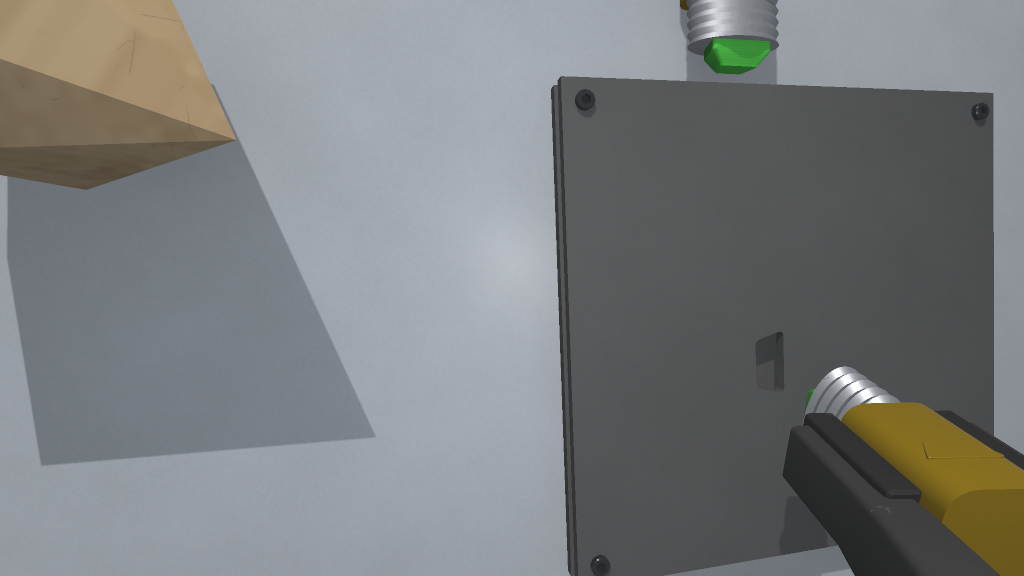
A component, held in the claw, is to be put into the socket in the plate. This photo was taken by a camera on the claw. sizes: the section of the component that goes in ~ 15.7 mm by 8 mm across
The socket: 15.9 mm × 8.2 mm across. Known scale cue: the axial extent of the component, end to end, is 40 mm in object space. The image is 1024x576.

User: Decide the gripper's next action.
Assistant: Tilt the component's tail end 18 degrees up in the image and 5 degrees away from the camera, pivoting on its tip. Move the component 6.5 mm up in the image and 4.0 mm away from the camera. Then guide it straight in.
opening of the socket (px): (769, 363)
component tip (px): (817, 405)
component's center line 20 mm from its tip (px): (884, 464)
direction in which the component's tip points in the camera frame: [-0.02, -0.30, 0.95]
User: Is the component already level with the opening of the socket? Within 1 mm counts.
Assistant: no
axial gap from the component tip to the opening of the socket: 21.7 mm
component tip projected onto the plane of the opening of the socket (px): (750, 383)
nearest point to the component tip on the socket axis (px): (839, 380)
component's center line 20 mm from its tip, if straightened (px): (906, 434)
